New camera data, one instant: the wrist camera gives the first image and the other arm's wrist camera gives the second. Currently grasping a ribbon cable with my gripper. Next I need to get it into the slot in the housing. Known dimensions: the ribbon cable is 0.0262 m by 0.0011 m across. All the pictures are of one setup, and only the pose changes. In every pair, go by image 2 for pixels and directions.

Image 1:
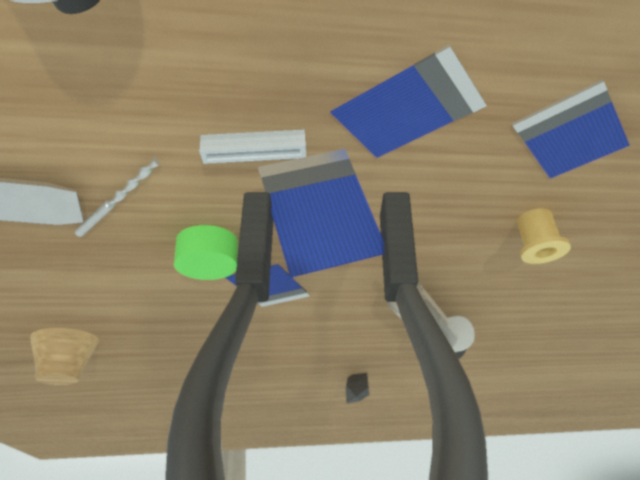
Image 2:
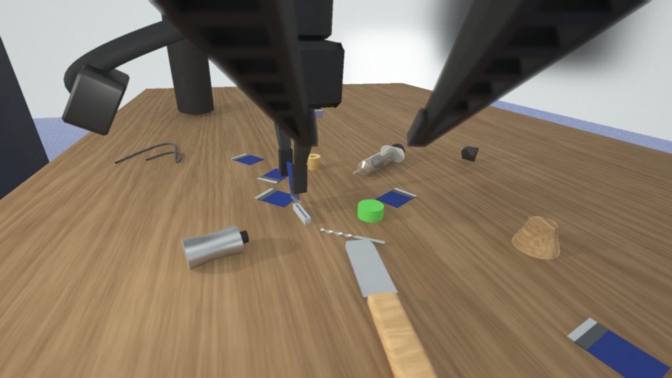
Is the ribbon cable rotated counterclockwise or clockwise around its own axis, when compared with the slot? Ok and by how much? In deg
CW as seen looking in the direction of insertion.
clockwise, 2 deg
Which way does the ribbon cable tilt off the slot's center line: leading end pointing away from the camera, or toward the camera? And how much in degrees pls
toward, 12 deg
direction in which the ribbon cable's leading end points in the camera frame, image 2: [0.10, 0.96, 0.25]

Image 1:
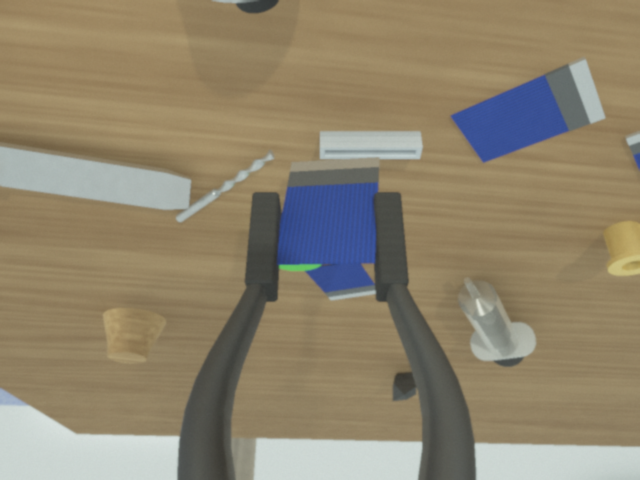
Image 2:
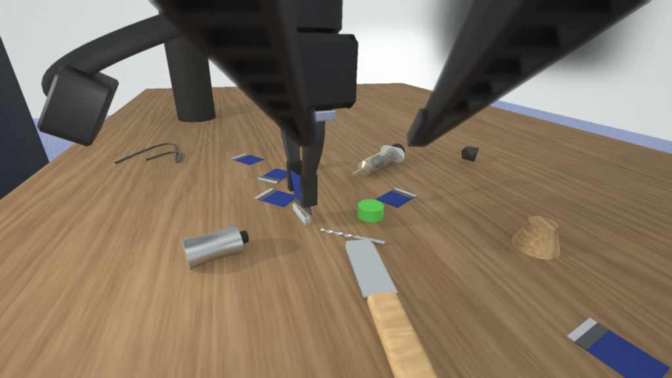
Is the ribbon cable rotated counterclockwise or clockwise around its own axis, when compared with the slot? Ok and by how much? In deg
counterclockwise, 10 deg
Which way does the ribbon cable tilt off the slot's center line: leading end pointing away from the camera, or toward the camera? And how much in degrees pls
away, 8 deg
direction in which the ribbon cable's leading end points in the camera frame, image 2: [0.05, 0.83, 0.55]

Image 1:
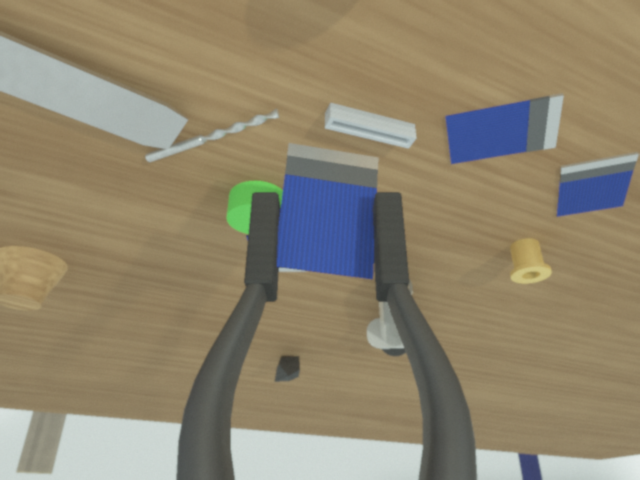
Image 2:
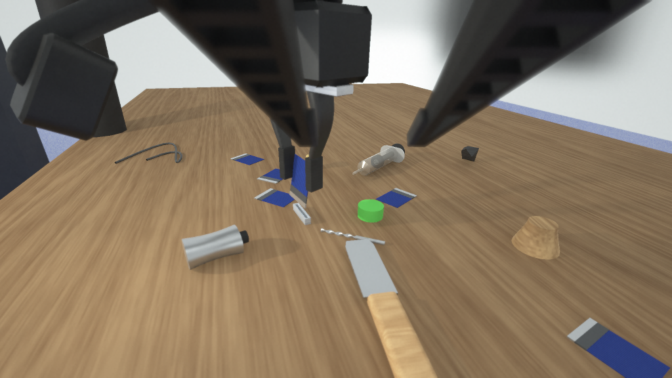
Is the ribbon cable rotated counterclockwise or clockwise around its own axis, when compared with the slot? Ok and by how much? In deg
counterclockwise, 9 deg
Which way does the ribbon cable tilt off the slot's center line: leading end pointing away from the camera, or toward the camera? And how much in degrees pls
toward, 2 deg
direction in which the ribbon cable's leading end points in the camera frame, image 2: [-0.17, 0.91, 0.38]
